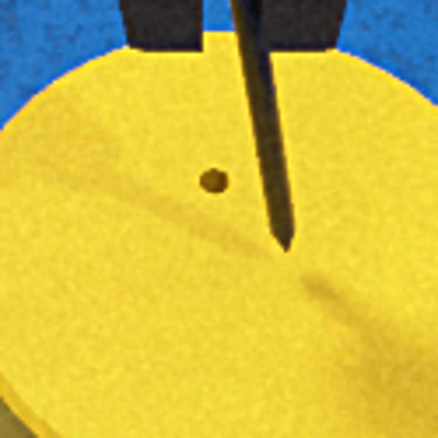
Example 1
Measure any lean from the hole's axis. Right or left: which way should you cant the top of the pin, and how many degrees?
Right, 11 degrees

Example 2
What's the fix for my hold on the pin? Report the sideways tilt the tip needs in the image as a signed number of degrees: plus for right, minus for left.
-11°

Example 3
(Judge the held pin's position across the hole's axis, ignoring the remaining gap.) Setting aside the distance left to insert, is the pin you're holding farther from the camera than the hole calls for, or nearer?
Nearer

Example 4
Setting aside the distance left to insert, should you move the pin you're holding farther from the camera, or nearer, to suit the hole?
Farther

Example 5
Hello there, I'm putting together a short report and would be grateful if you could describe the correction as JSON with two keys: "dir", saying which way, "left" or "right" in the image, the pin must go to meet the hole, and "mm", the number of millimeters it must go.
{"dir": "left", "mm": 8.5}
